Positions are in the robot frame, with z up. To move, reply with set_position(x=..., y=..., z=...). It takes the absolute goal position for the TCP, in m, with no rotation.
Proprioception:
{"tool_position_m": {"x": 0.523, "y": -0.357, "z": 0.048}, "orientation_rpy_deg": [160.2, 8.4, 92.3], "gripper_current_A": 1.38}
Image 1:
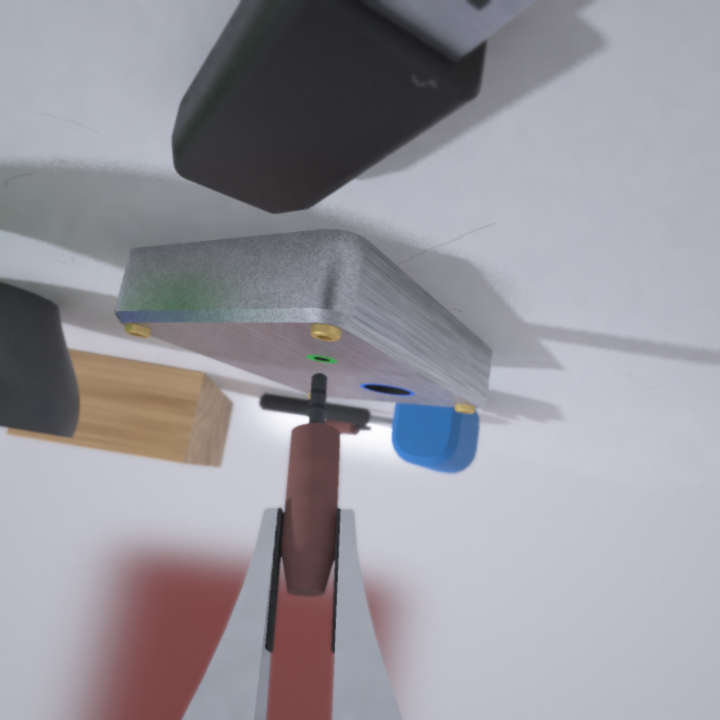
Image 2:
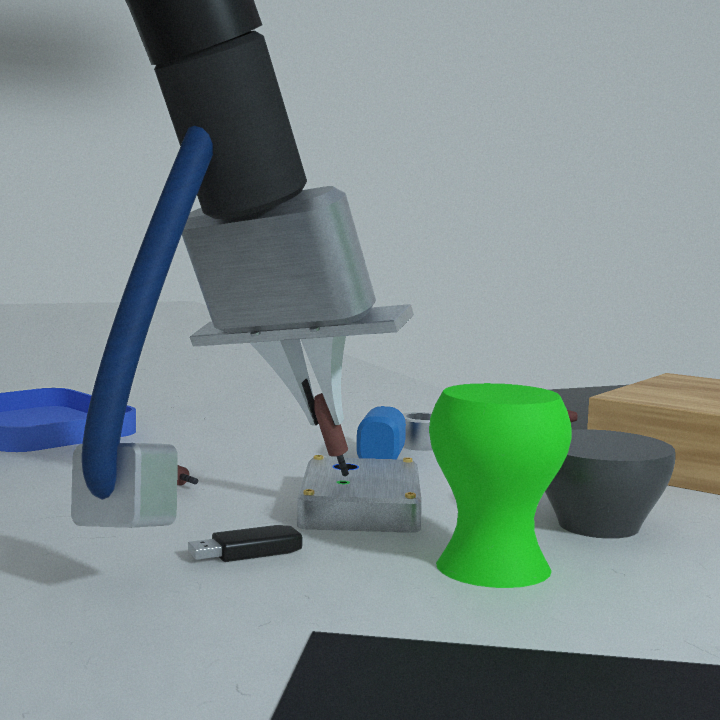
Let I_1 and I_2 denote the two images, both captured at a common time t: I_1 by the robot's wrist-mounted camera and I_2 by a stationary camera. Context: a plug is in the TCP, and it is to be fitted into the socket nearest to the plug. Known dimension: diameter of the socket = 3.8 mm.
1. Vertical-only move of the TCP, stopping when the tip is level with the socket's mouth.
set_position(x=0.523, y=-0.357, z=0.045)
